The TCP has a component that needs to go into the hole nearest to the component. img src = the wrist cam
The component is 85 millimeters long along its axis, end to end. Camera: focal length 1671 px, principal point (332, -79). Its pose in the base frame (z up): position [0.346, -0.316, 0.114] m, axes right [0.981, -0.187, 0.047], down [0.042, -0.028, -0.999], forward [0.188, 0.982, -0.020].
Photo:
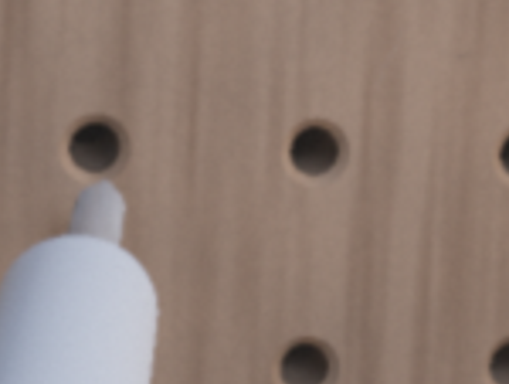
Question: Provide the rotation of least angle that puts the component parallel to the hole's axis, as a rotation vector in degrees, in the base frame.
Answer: [-10, 0, 7]
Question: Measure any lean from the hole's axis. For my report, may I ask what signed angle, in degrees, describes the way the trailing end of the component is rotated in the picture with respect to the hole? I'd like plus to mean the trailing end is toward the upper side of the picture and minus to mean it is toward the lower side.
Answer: -9°
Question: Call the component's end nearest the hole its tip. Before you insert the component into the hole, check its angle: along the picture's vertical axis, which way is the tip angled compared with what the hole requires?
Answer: Up
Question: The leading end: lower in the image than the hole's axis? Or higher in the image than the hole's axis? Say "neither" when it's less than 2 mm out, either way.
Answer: lower
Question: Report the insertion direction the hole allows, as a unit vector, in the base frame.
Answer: [0.00, 1.00, 0.00]
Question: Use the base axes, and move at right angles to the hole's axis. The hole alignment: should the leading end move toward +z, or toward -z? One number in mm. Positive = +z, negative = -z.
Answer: 3.2
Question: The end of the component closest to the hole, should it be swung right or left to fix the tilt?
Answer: It should be swung left.
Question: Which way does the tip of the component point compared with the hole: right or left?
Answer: Right
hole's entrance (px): (95, 149)
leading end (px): (105, 182)
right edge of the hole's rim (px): (121, 148)
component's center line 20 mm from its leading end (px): (88, 257)
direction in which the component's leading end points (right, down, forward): [-0.06, -0.19, 0.98]
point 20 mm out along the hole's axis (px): (105, 184)
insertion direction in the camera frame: [-0.19, -0.03, 0.98]
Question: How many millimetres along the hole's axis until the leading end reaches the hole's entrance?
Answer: Hard to tell when looking along the axis: about 0 to 17 mm. A side view would settle it.
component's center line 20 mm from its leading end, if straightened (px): (117, 222)
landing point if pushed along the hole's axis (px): (104, 179)
